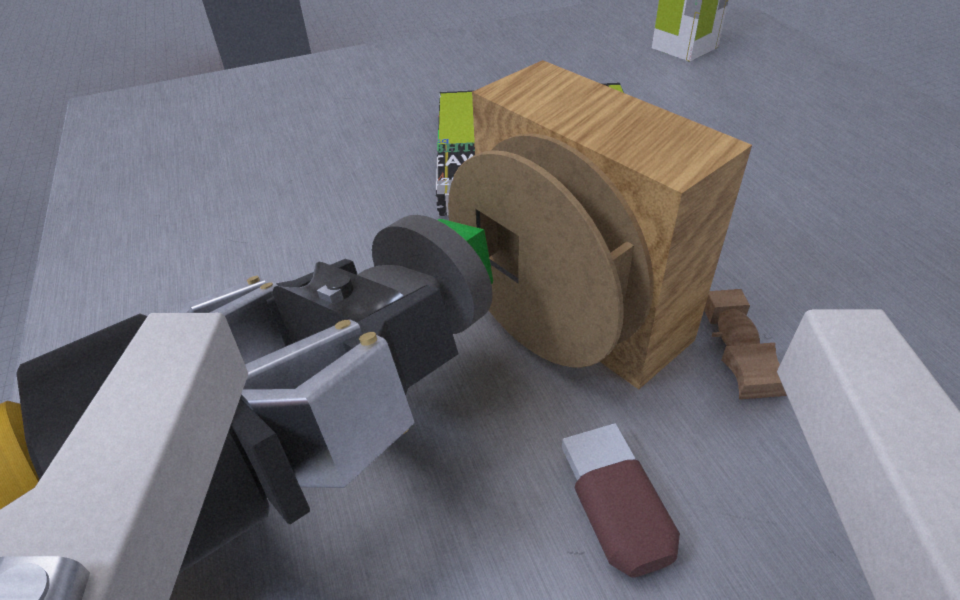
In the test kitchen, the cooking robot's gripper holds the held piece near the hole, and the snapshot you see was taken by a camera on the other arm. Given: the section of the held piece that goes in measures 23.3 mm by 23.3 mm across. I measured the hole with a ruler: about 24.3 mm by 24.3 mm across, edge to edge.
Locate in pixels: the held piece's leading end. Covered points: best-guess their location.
[467, 249]
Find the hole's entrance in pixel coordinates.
[497, 246]
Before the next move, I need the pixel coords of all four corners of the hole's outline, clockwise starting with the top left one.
[475, 208], [518, 235], [518, 284], [477, 255]
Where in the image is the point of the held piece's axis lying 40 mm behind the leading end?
[392, 300]
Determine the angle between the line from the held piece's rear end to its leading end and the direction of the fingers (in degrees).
9°
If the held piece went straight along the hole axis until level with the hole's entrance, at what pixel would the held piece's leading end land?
[488, 237]
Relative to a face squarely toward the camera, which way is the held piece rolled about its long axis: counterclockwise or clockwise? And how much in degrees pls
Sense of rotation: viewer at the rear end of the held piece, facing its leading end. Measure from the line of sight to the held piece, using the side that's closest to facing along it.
clockwise, 35°
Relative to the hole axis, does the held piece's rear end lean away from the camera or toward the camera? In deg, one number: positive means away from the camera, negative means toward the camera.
-8
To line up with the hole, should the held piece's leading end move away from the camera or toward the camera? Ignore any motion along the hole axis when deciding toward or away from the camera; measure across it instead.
toward
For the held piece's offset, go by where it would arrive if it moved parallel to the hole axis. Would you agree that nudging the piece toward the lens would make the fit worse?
No
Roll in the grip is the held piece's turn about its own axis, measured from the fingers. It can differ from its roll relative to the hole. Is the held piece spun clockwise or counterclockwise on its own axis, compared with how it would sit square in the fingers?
clockwise
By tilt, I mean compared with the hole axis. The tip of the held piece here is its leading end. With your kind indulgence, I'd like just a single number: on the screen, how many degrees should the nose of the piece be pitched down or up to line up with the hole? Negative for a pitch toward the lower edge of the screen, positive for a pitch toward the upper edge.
-3°
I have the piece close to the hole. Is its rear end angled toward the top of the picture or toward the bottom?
Bottom
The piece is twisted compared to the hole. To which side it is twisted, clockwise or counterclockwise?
Counterclockwise
